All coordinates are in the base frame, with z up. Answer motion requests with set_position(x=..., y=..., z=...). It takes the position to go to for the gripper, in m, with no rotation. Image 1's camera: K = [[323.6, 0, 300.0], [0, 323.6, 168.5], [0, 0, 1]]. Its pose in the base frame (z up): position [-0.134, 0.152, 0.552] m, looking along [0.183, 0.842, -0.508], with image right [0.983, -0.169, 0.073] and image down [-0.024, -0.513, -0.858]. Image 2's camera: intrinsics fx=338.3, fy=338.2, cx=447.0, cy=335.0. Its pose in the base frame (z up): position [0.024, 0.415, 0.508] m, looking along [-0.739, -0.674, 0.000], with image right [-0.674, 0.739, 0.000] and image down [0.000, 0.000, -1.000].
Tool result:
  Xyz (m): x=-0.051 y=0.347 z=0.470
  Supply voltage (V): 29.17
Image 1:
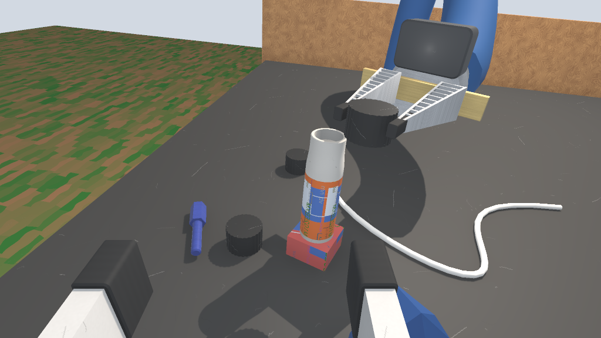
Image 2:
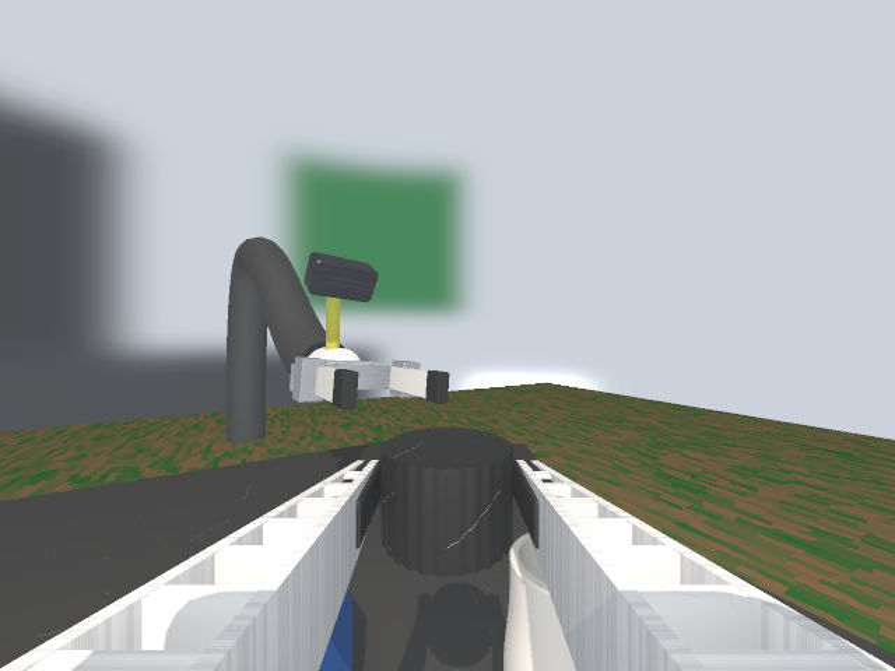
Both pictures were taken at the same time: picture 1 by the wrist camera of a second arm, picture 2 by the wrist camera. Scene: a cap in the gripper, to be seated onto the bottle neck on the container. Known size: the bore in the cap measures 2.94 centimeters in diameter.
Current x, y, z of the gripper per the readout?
x=-0.051 y=0.347 z=0.470
